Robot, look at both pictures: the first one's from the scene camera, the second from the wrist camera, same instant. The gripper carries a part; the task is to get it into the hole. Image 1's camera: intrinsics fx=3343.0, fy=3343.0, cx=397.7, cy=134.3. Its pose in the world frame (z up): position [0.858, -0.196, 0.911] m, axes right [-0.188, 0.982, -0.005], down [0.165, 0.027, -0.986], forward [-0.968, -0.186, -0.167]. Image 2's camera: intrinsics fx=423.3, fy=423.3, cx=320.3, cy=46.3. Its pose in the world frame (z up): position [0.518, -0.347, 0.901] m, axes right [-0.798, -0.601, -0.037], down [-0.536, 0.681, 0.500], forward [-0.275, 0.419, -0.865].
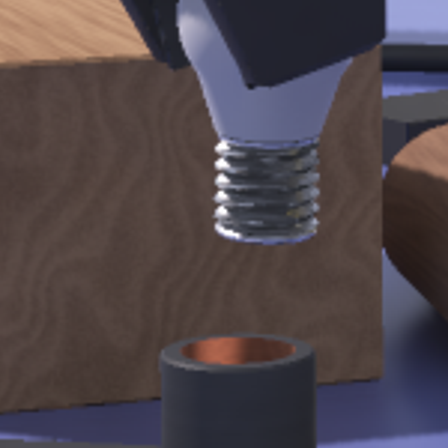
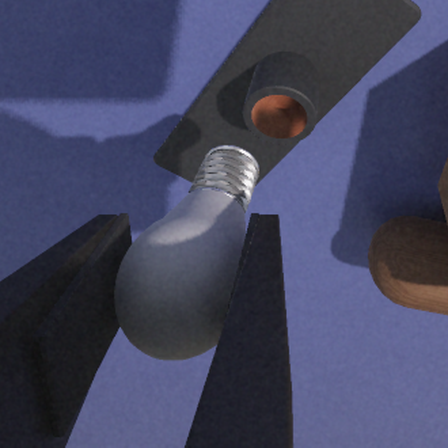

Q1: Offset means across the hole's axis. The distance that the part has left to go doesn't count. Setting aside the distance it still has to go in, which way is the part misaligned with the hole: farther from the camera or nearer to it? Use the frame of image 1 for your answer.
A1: Nearer

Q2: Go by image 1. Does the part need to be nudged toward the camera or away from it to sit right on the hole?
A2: Away from it

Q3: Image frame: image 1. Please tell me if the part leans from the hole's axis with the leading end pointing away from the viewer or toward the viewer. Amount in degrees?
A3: Away, 4°

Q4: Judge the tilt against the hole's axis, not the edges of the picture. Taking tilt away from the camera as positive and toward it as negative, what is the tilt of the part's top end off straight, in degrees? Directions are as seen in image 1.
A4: -4°

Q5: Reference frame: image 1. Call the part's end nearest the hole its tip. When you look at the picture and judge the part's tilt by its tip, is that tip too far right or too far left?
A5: The tip is too far left.

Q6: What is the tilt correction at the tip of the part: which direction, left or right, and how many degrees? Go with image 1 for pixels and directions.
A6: Right, 2°

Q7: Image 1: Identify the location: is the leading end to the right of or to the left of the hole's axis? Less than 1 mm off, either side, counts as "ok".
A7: Right

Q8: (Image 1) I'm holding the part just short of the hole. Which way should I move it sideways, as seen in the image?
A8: Left.
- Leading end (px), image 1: (265, 231)
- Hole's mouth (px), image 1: (237, 350)
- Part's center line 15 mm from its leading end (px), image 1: (268, 103)
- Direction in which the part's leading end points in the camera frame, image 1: [-0.03, 0.97, 0.24]
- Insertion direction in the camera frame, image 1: [0.00, 0.99, 0.17]
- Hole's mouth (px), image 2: (279, 117)
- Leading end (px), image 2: (232, 164)
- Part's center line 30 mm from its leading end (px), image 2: (173, 311)
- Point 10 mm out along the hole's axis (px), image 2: (274, 146)
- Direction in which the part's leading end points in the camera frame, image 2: [0.12, -0.50, 0.86]
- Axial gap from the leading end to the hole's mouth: 15.5 mm
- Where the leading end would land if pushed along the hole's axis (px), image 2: (246, 117)
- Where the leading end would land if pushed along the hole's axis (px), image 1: (267, 364)
